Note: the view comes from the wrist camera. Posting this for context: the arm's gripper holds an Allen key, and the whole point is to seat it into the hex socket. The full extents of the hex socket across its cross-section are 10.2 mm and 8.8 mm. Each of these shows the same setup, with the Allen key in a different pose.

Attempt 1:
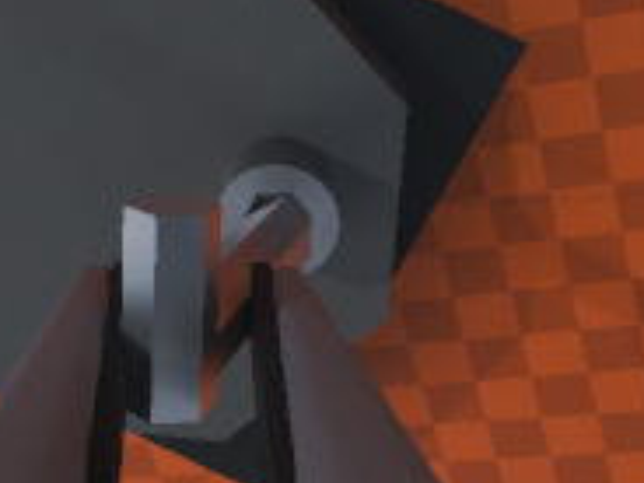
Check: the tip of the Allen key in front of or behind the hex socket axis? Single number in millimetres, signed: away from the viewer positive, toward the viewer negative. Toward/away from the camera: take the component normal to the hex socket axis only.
-2.5
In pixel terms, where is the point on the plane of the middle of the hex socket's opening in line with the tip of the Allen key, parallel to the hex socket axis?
(284, 207)

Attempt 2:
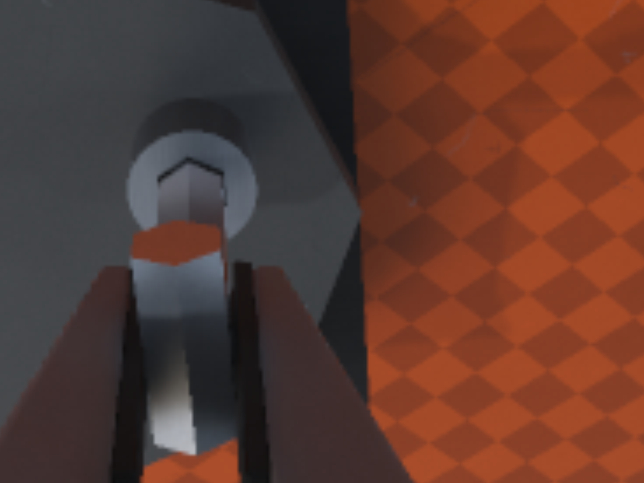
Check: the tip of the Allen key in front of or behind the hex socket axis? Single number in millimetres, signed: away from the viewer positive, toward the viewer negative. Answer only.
0.0
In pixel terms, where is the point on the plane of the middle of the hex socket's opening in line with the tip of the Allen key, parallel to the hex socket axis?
(192, 191)

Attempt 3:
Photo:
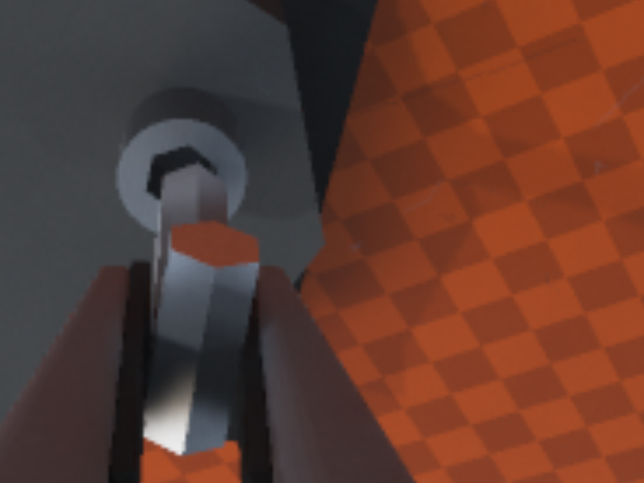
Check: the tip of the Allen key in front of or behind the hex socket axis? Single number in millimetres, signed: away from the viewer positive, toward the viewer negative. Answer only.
1.3
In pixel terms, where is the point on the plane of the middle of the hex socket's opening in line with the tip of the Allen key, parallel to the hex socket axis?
(192, 188)

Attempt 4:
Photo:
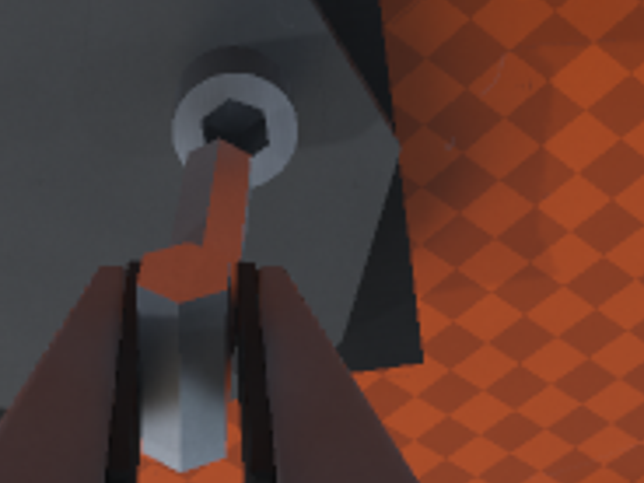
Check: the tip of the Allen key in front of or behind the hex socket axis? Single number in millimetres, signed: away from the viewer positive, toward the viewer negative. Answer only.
1.3
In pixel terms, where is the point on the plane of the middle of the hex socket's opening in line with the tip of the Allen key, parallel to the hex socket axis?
(218, 142)
